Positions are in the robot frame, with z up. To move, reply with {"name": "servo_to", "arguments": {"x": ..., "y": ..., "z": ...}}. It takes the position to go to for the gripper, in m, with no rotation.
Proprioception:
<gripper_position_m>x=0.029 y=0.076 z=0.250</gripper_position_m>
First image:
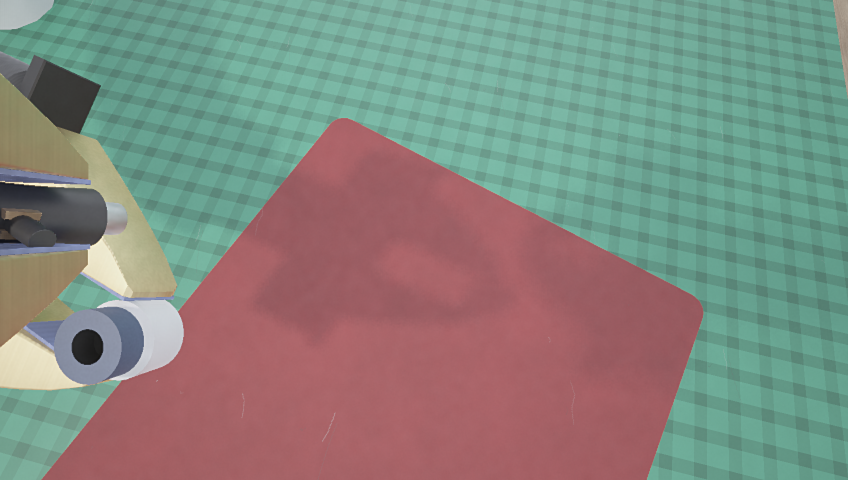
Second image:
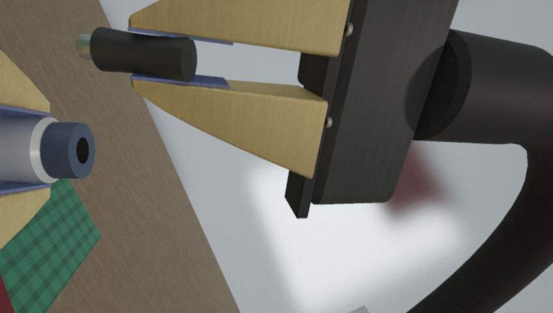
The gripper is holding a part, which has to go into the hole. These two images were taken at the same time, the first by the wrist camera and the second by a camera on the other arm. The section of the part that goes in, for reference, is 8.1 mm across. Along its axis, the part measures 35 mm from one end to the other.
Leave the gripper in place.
{"name": "servo_to", "arguments": {"x": 0.029, "y": 0.076, "z": 0.250}}
